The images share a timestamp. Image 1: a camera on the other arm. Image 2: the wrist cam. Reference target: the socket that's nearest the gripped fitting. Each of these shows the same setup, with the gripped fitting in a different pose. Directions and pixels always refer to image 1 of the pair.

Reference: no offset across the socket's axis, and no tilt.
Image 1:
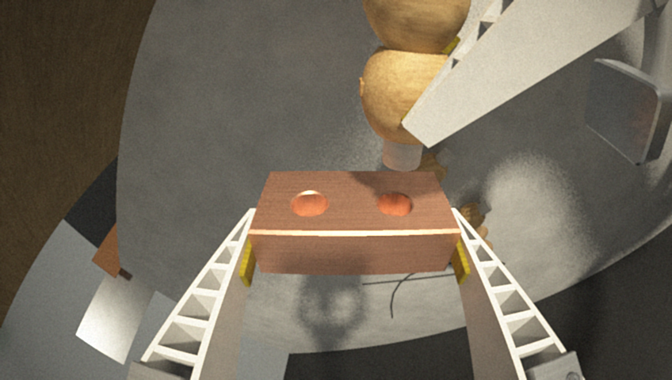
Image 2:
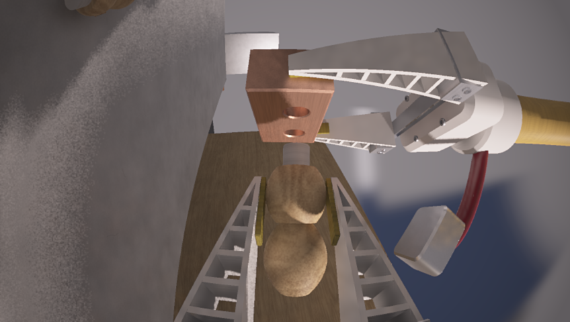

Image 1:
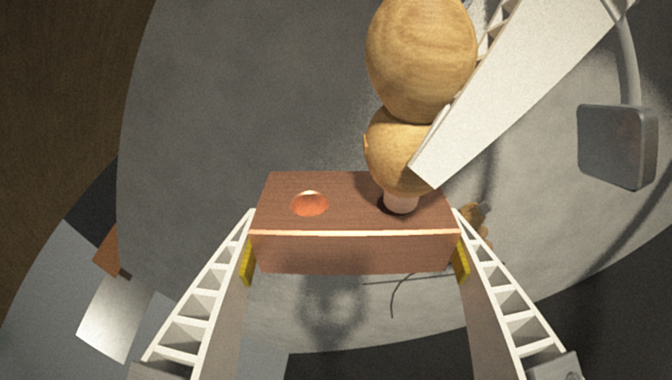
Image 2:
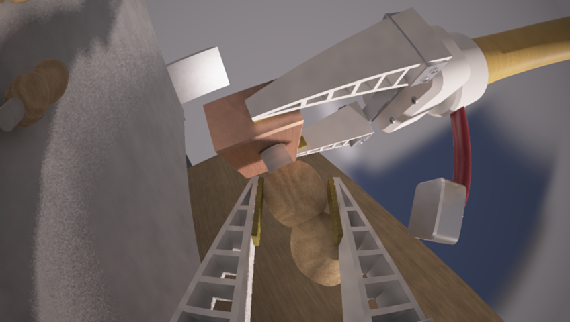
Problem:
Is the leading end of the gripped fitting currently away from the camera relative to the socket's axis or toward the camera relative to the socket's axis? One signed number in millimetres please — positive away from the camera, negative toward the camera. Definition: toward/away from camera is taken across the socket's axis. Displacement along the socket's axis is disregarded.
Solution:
1
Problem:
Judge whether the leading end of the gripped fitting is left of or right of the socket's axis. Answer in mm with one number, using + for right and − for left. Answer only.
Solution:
2
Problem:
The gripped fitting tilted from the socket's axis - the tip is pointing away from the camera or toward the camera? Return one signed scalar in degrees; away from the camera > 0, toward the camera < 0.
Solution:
6
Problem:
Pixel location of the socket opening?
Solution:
[394, 203]
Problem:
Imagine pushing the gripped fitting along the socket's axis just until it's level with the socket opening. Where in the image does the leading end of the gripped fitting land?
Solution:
[399, 202]

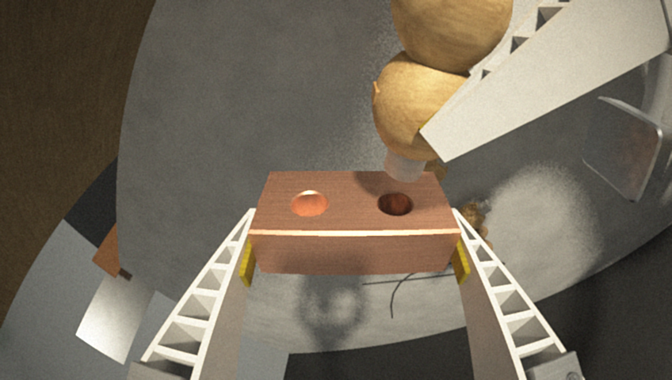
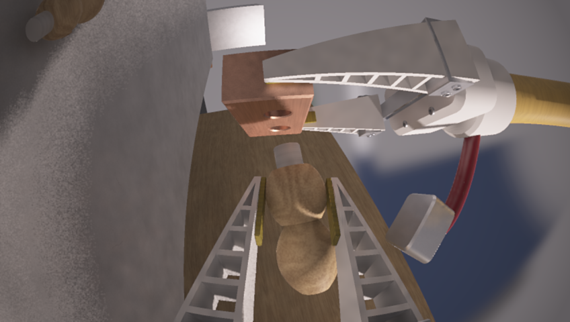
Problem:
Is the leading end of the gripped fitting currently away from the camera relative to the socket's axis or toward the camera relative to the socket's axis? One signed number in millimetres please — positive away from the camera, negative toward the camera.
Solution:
-3
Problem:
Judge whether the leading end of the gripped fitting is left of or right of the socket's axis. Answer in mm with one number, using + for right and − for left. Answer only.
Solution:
1
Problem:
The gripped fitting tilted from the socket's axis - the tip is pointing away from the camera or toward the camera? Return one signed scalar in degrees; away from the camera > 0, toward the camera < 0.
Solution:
5
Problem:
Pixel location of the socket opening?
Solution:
[394, 203]
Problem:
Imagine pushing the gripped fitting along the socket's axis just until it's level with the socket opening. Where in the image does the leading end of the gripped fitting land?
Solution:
[396, 208]

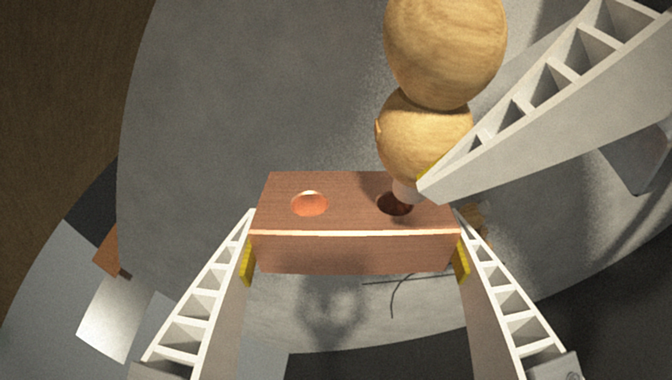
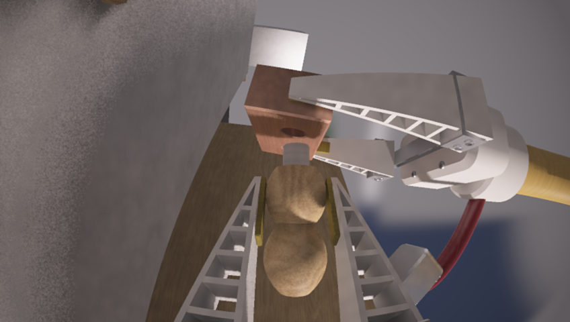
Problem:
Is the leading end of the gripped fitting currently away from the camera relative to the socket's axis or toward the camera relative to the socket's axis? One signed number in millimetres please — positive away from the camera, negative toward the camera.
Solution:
-1
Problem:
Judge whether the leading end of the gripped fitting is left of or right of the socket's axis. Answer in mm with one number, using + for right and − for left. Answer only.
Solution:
5
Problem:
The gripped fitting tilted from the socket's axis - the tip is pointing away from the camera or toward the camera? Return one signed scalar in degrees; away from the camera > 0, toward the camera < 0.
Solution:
10
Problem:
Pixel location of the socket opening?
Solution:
[394, 203]
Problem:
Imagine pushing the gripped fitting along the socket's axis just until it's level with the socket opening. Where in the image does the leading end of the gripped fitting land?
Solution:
[406, 207]
